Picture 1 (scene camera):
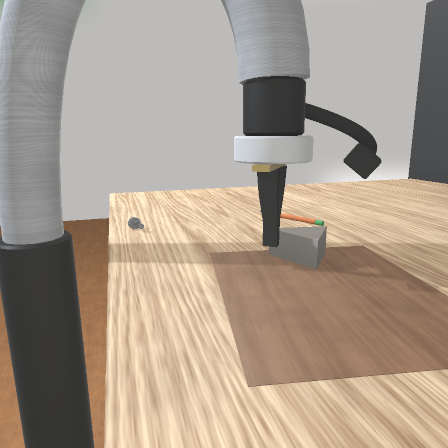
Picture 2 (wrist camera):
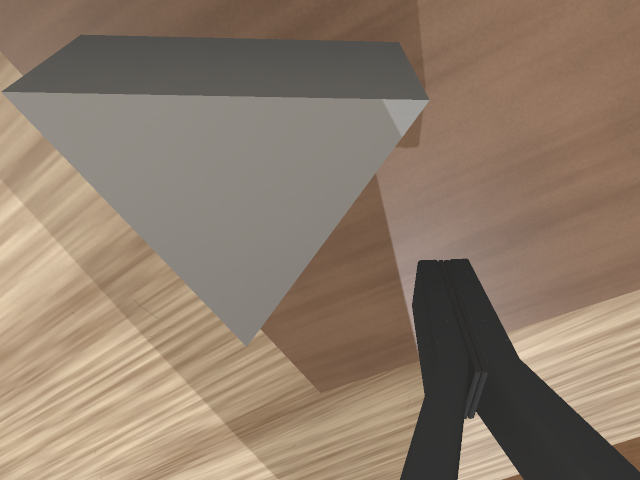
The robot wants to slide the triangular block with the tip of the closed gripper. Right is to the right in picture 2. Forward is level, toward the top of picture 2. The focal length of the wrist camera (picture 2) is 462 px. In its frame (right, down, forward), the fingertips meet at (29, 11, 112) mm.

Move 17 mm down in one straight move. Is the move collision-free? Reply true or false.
true
